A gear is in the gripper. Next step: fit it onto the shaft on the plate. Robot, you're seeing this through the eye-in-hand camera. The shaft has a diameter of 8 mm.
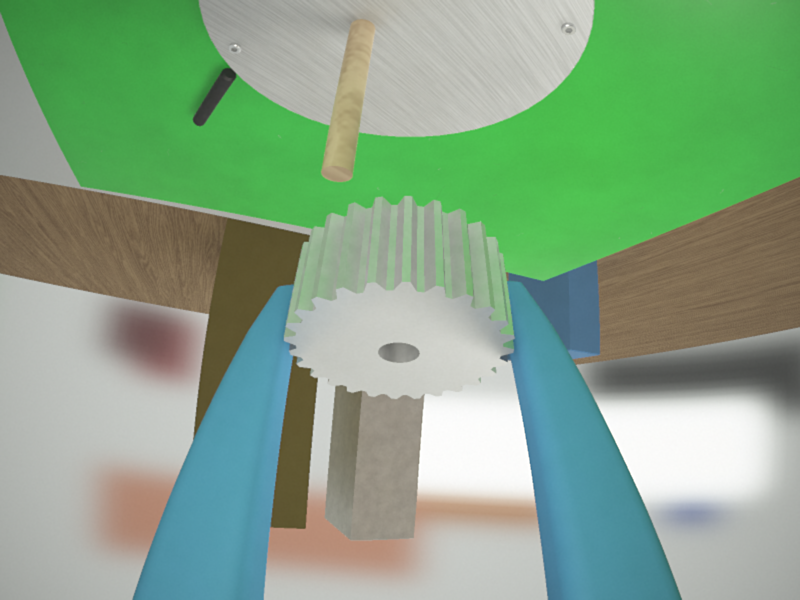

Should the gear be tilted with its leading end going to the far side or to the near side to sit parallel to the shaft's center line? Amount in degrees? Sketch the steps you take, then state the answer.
If it were straight, the gear would be seen about 72° from end-on
It's seen about 51° from end-on
Its back end leans 72 - 51 = 21° to the near side, so its leading end points to the far side
Answer: 21° to the near side
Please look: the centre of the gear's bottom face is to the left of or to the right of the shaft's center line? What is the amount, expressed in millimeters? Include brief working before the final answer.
Leading end at (401, 273), shaft at (336, 174)
Gap along the axis ≈ 24.5 mm
Pushed straight on, it lands at (408, 181)
Its miss has a component of 72.5 px right
Scale that way ≈ 3.96 px/mm
Offset = 72.5 / 3.96 = 18.3 mm
Answer: 18.3 mm right
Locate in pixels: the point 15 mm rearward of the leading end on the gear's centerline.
(399, 327)
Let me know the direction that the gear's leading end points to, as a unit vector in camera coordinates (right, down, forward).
[0.03, -0.81, 0.59]
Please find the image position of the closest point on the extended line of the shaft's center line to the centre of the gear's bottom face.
(323, 265)
